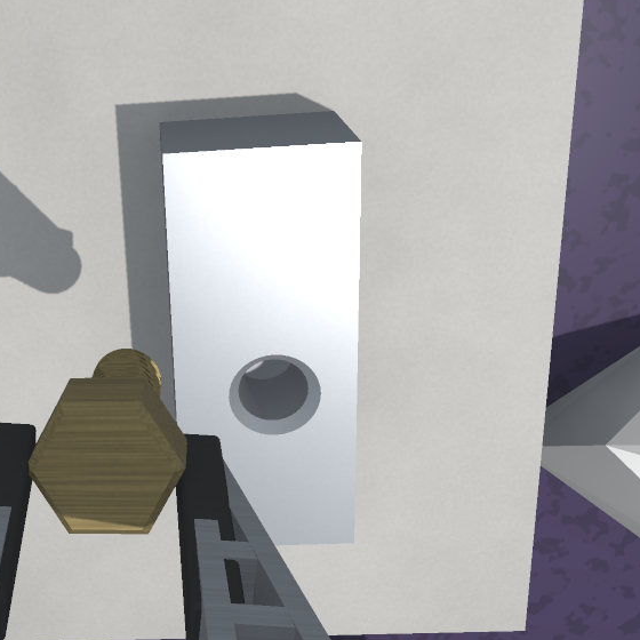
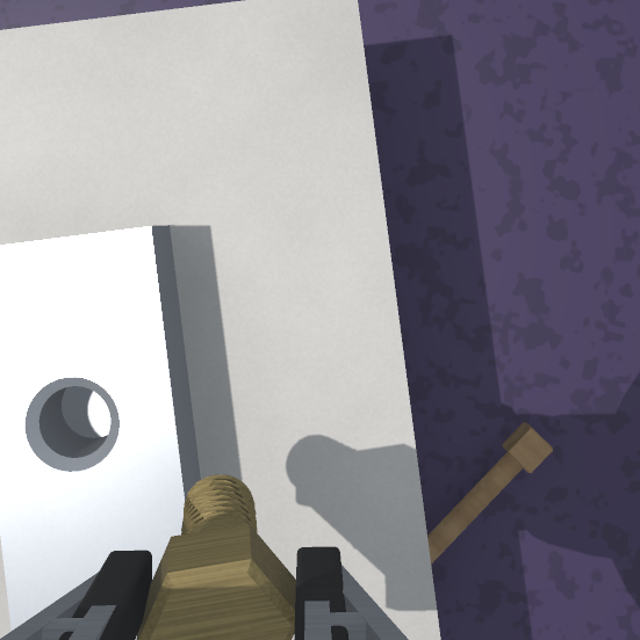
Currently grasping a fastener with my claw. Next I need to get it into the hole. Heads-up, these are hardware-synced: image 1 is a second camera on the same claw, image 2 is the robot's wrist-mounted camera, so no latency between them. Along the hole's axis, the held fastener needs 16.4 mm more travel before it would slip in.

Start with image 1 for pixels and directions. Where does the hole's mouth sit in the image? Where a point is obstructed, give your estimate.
(274, 395)

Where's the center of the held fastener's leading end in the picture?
(127, 380)

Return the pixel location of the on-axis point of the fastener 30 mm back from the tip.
(108, 452)

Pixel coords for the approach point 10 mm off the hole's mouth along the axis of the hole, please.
(282, 424)

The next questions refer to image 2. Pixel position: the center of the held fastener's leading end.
(219, 506)

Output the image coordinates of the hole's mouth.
(72, 424)

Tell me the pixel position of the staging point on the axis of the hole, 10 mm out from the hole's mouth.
(58, 436)

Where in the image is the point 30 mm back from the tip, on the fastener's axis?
(219, 609)

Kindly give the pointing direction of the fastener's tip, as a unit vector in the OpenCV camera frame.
[-0.11, -0.13, 0.98]

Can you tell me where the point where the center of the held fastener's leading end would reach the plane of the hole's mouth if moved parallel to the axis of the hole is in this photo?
(227, 479)

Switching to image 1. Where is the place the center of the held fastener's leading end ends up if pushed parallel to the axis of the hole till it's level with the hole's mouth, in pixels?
(127, 336)

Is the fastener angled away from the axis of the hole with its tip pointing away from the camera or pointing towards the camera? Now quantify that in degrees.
Away, 11°

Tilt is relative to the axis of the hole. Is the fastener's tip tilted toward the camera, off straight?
No.

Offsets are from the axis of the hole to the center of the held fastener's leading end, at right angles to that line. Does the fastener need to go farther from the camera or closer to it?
Farther from the camera, by 16.0 mm.

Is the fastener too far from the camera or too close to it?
Too close to the camera, by 16.0 mm.

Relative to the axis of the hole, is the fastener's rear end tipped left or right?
Left

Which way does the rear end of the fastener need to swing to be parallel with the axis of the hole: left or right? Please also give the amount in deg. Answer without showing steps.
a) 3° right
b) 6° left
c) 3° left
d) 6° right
a
